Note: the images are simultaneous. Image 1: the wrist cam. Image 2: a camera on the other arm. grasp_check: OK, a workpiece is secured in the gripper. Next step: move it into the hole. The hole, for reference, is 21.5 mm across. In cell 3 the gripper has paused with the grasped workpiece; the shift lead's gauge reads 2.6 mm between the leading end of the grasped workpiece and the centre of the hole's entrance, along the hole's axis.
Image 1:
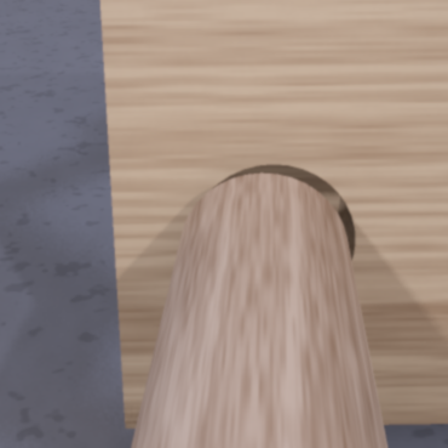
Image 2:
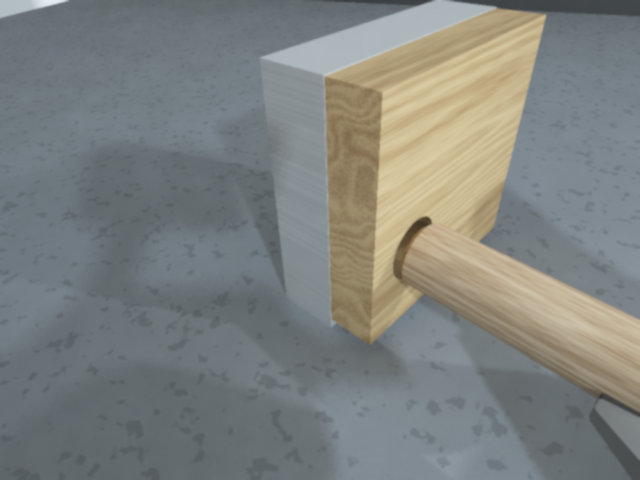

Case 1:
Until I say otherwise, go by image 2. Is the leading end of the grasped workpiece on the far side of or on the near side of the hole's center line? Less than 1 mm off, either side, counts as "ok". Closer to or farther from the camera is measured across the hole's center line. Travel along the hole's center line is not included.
Near side
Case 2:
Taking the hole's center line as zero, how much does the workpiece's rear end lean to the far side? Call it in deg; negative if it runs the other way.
-2
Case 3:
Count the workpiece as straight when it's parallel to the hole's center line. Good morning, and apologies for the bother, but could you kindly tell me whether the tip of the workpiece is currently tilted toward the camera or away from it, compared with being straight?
Away
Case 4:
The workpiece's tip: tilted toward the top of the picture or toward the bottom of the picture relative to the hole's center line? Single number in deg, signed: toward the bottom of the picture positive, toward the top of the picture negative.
-2
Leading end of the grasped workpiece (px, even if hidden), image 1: (263, 245)
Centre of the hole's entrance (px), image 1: (272, 242)
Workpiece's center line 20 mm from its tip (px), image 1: (261, 329)
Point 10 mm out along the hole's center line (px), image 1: (277, 279)
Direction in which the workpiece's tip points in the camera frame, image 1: [0.04, -0.34, 0.94]
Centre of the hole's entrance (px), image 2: (413, 248)
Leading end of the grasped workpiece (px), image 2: (418, 251)
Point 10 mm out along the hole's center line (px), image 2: (441, 261)
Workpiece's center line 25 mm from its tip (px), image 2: (492, 291)
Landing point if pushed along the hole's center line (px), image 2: (411, 247)
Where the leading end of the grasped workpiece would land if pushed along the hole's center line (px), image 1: (262, 236)
